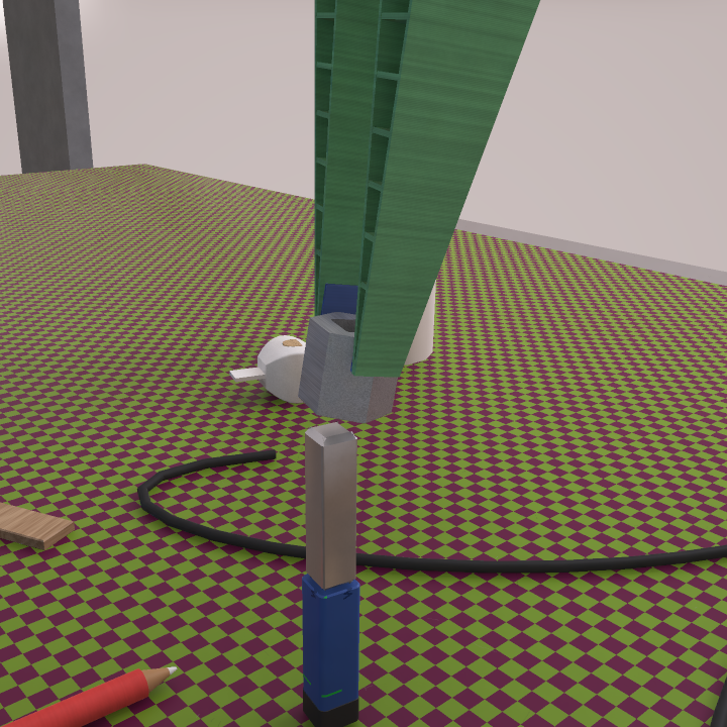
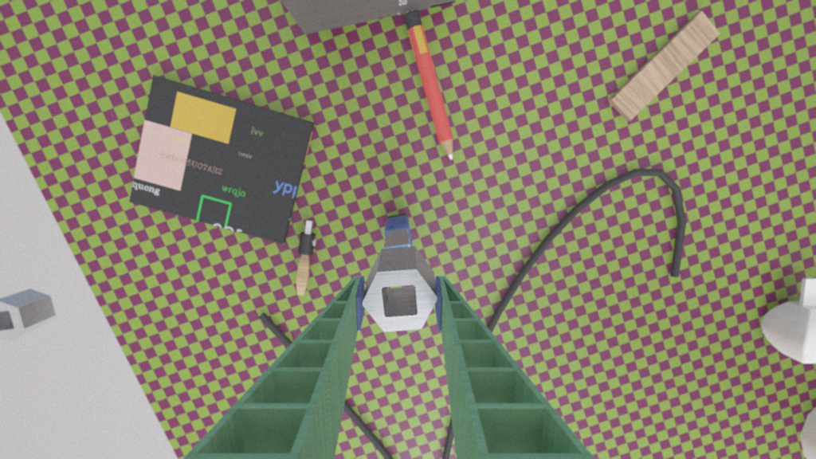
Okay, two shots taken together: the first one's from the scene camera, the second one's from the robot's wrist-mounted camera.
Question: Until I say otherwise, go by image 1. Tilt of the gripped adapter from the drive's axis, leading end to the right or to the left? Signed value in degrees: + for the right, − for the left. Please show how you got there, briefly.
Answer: Leading end at (344, 405)
10 mm back along its center line: (349, 375)
If it were straight, that would be at (344, 375)
The difference has a component of 4.8 px to the right
At about 3.22 px/mm, that's 4.8 / 3.22 = 1.5 mm
Its rear end leans asin(1.5 / 10) = 9° that way, so its leading end points to the left
Final answer: -9
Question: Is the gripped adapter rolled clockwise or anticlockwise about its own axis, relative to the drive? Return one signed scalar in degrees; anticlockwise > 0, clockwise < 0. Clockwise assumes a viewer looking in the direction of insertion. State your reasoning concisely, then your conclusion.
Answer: Across its leading end, its midline runs from (306, 406) to (380, 404)
Matched to the drive, that would run from (308, 407) to (379, 403)
So it's rolled about 4° clockwise
Final answer: -4
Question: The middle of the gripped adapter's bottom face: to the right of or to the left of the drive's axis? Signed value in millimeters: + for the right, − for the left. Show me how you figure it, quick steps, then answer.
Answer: Leading end at (344, 405), drive at (330, 429)
Gap along the axis ≈ 7.2 mm
Pushed straight on, it lands at (344, 426)
Its miss has a component of 13.5 px to the right
Scale that way ≈ 3.17 px/mm
Offset = 13.5 / 3.17 = 4.3 mm
Final answer: 4.3
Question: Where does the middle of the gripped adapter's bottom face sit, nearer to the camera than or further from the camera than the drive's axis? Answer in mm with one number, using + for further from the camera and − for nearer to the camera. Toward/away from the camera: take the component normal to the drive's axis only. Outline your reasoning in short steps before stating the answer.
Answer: Image 1: leading end at (344, 405), drive at (330, 429)
Image 2: leading end at (400, 274), drive at (398, 259)
Let g be the gap along the axis, d the offset away from image 1's camera, and s the offset to the right in image 1
s ≈ 4.3 mm
In image 1 it looks 7.6 mm out along the axis: 0.91 g + 0.4 d = 7.6
In image 2 it looks 0.9 mm across the axis (right is positive): 0.94 d - 0.35 s = 0.9
Solving: g = 7.2 mm, d = 2.6 mm
Final answer: 2.6
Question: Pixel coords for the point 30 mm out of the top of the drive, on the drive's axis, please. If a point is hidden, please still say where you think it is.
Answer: (330, 338)
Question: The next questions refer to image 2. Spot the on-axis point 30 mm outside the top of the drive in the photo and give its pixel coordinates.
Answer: (398, 277)
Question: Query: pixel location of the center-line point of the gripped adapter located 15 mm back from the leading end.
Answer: (400, 288)
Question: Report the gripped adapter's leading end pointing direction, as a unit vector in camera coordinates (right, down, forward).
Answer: [0.00, -0.30, 0.95]
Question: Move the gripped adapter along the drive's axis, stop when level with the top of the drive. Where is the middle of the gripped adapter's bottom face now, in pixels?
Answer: (400, 269)
